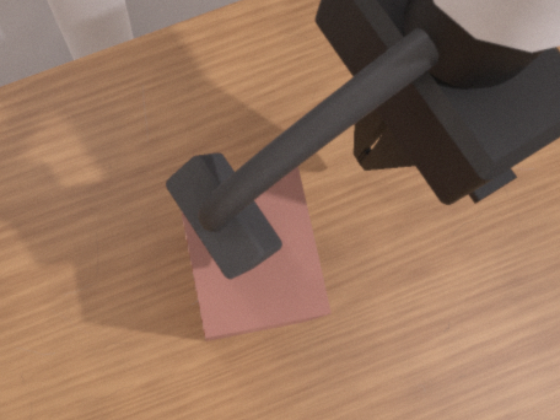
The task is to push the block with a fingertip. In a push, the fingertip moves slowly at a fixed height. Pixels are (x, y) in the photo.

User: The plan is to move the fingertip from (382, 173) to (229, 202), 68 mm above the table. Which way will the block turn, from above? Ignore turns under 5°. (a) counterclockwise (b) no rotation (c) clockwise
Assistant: a
